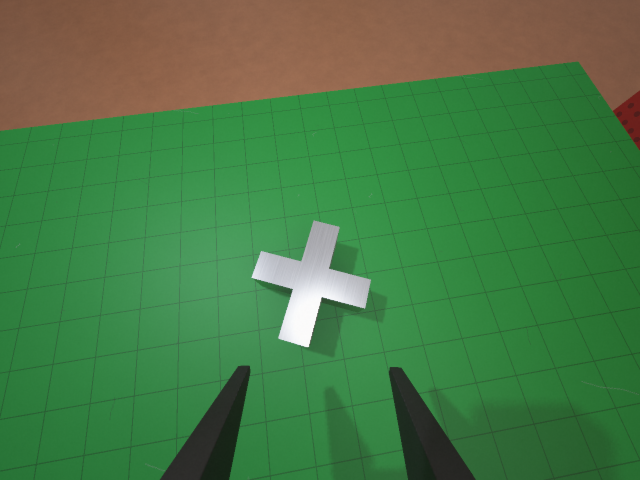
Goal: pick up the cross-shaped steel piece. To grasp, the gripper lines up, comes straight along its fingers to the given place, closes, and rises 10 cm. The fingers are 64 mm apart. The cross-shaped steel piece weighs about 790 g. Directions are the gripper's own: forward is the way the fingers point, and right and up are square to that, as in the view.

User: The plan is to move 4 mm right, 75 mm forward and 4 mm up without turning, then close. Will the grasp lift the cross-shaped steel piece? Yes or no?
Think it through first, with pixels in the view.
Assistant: Open fingertips: [281, 273] and [371, 274]
Their height above the table: 30 mm
Way in: a finger hits the cross-shaped steel piece at [280, 281].
Answer: No

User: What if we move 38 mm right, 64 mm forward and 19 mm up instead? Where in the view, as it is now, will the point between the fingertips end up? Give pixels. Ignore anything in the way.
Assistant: [379, 264]

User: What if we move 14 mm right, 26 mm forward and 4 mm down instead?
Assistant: [344, 334]

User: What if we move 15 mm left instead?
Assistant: [286, 368]

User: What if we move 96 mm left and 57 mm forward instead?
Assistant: [174, 291]
